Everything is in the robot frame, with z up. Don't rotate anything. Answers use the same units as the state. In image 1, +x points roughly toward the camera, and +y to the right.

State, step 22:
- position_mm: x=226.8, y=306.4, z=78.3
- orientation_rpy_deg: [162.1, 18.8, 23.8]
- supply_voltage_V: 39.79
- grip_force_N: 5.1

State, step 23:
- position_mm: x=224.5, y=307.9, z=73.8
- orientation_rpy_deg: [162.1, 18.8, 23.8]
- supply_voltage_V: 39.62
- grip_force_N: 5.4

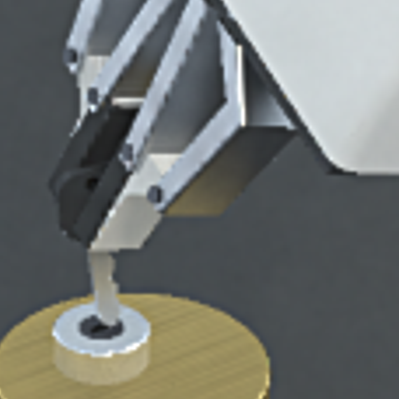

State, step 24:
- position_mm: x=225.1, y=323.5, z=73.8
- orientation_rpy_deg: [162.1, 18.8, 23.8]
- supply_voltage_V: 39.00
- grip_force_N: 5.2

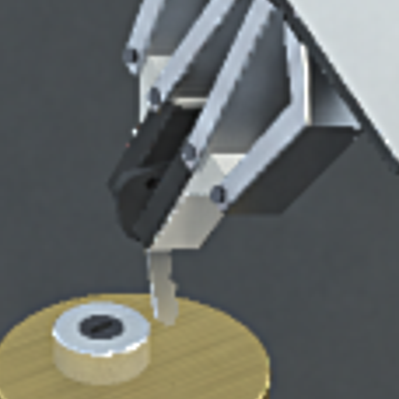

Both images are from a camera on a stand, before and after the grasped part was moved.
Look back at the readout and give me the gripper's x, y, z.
x=225.1, y=323.5, z=73.8
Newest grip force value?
5.2 N
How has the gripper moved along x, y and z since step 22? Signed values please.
x=-1.7, y=17.1, z=-4.5
